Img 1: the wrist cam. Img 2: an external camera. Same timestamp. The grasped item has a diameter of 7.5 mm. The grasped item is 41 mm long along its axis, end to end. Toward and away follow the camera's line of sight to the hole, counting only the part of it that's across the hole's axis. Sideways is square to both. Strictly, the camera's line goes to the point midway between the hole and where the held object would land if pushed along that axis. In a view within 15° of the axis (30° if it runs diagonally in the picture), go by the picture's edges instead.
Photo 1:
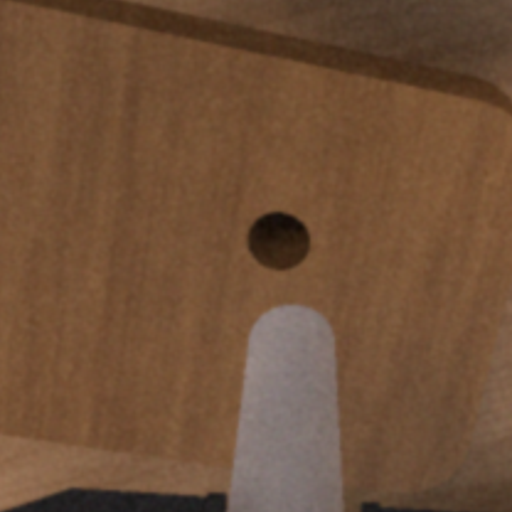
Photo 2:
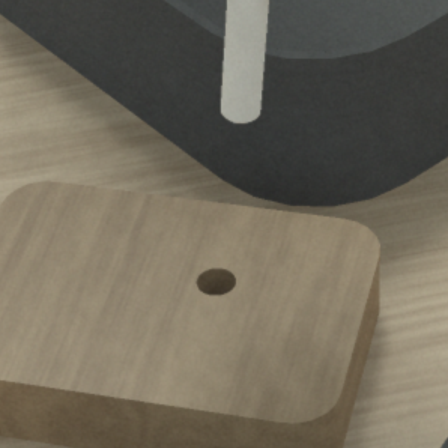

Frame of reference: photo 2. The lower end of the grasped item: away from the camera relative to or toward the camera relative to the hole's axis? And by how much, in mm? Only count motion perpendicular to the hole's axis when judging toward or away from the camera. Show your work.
Photo 2: tip at (240, 114), hole at (216, 281)
Photo 1: tip at (292, 337), hole at (279, 241)
Let g be the gap along the axis, d the offset away from photo 2's camera, and s the offset to the right in photo 2
s ≈ 6.7 mm
In photo 2 it looks 31.3 mm out along the axis: 0.72 g + 0.69 d - 0.01 s = 31.3
In photo 1 it looks 7.8 mm out along the axis: 0.36 g - 0.84 d - 0.41 s = 7.8
Solving: g = 39.4 mm, d = 4.3 mm
Answer: away, 4.3 mm
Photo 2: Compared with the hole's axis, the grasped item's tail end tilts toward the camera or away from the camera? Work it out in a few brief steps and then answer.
If it were straight, the grasped item would be seen about 51° from end-on
It's seen about 50° from end-on
Its tail end leans 51 - 50 = 1° toward the camera, so its tip points away from the camera
Answer: toward
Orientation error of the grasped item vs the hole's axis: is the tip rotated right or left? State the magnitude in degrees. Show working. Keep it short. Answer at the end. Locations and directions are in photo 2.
Tip at (240, 114)
20 mm back along its center line: (246, 30)
If it were straight, that would be at (235, 28)
The difference has a component of 10.5 px right
At about 5.5 px/mm, that's 10.5 / 5.5 = 1.9 mm
Its tail end leans asin(1.9 / 20) = 5° that way, so its tip points left
Answer: left, 5°
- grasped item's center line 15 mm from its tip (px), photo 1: (289, 424)
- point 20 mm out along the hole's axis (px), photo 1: (255, 303)
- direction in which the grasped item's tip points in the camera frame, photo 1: [-0.19, -0.34, 0.92]
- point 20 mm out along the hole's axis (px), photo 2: (210, 207)
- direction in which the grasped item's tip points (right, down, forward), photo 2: [-0.05, 0.71, 0.71]
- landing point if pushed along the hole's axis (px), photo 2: (248, 264)
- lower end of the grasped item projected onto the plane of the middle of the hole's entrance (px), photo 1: (328, 204)
